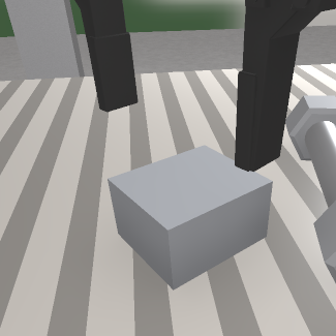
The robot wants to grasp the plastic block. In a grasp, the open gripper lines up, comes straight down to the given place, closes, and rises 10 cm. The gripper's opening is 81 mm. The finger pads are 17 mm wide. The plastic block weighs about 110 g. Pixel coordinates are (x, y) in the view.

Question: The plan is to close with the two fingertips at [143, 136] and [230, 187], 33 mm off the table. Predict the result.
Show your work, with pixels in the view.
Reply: Way in: a finger hits the plastic block at [252, 182].
Answer: A finger hits the plastic block on the way in.
